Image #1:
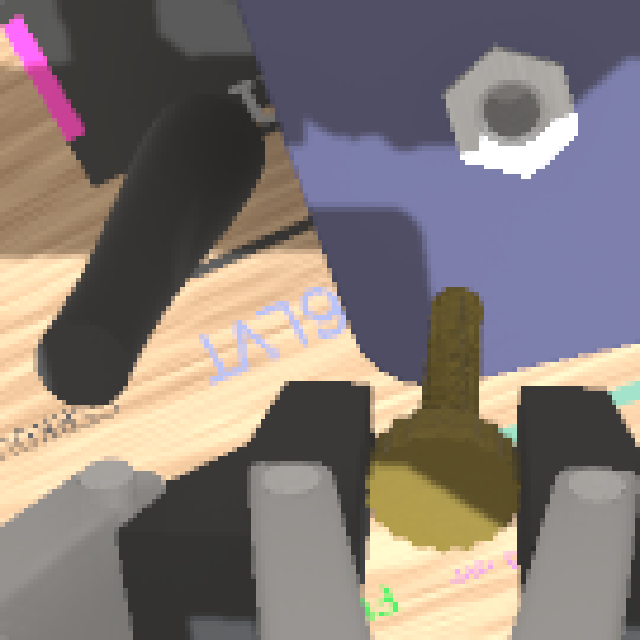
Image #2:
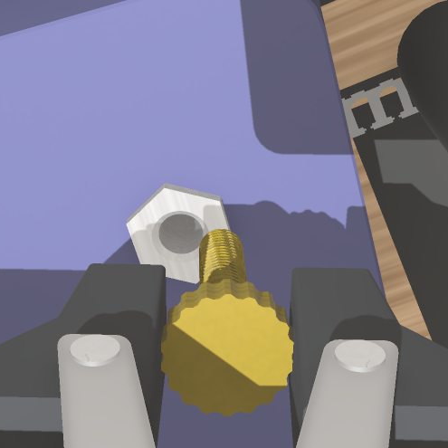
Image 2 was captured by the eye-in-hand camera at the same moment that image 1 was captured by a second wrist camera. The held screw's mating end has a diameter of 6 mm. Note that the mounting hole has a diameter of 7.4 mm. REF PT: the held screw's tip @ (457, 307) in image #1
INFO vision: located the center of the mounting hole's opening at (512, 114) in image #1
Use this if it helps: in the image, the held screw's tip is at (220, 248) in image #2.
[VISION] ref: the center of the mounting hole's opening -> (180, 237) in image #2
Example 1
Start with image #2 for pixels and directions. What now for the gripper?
Swing the held screw's back end 7.4° away from the camera, pivoting on its tip. Shift the held screw 6.0 mm left and 14.4 mm away from the camera. Then slide it straight in.
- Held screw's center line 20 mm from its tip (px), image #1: (448, 415)
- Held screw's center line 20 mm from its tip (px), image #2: (224, 310)
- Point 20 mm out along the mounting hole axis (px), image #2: (174, 299)
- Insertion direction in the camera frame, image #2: [0.04, -0.53, 0.84]
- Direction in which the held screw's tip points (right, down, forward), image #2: [0.00, -0.42, 0.91]
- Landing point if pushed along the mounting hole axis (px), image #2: (223, 158)
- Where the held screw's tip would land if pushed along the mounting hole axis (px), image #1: (457, 212)
